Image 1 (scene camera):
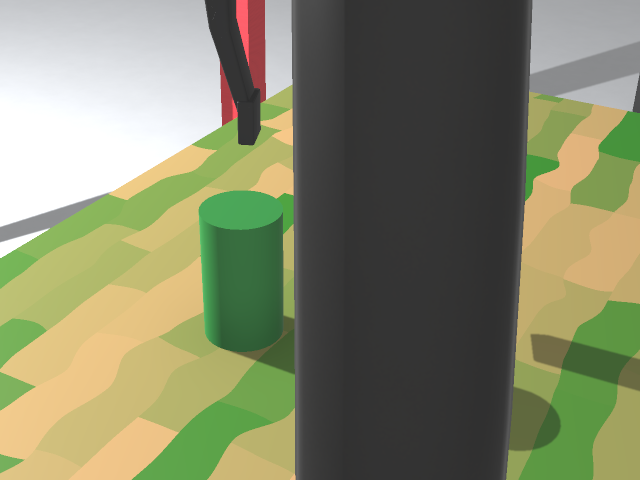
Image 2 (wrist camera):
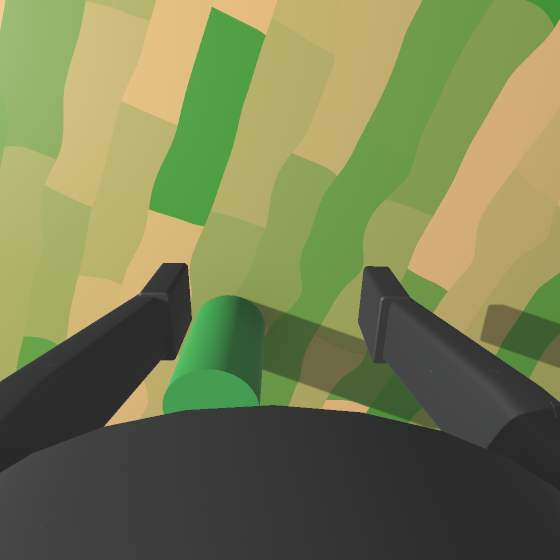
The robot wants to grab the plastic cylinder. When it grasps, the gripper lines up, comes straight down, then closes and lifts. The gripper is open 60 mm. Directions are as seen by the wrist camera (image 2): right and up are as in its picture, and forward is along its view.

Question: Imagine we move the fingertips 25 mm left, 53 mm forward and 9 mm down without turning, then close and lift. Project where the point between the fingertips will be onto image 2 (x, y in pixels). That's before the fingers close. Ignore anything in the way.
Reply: [224, 309]

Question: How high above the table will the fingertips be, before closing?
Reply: 41 mm

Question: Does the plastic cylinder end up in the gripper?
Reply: No.
